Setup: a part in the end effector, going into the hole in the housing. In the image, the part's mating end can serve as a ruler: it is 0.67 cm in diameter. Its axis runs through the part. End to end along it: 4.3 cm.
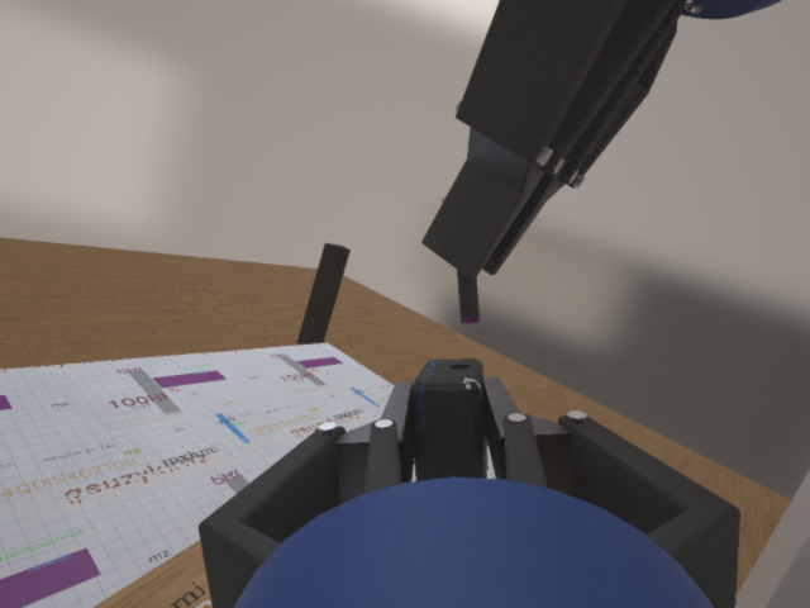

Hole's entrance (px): (460, 366)
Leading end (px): (470, 321)
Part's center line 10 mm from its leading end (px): (468, 293)
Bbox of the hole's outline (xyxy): [450, 363, 471, 368]
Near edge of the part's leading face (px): (470, 323)
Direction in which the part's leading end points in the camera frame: [0.10, 0.98, 0.16]
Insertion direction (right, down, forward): [0.06, 0.99, 0.10]
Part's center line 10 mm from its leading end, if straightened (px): (468, 293)
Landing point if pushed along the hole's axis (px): (472, 367)
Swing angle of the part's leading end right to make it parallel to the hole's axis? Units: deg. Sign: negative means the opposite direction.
-2
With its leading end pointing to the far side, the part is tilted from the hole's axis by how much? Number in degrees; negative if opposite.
4
